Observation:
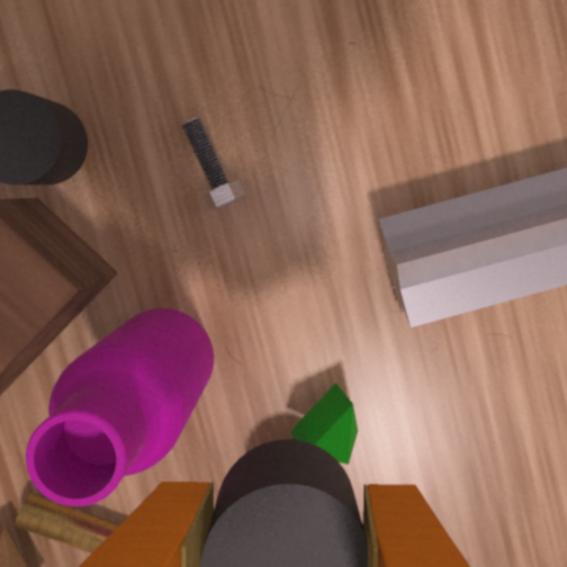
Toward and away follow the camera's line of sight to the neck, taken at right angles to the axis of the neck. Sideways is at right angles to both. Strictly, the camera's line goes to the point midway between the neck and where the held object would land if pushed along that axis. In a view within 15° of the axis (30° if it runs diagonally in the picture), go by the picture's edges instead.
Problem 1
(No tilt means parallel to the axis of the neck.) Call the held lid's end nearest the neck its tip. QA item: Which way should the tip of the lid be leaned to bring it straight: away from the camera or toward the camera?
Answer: The tip should be leaned 5° toward the camera.

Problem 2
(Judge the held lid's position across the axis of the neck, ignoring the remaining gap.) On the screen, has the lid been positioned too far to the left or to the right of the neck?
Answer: It has been positioned too far to the right.

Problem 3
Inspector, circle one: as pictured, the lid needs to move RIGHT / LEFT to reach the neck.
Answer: Left
